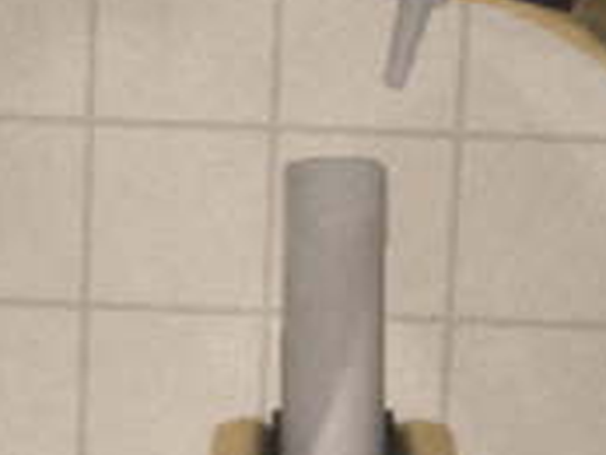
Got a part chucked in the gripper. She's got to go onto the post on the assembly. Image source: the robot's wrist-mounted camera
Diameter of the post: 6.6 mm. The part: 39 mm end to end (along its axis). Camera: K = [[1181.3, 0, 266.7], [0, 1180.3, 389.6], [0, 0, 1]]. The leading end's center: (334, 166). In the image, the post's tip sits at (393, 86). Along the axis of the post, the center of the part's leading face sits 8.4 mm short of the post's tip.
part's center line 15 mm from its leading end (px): (333, 316)
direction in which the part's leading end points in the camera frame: [0.01, -1.00, 0.01]
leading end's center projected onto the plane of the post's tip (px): (356, 84)
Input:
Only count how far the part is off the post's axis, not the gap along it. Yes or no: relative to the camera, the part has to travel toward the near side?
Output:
Yes
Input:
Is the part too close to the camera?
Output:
No.
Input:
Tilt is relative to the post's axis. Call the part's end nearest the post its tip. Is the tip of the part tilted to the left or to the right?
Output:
The tip is tilted to the left.
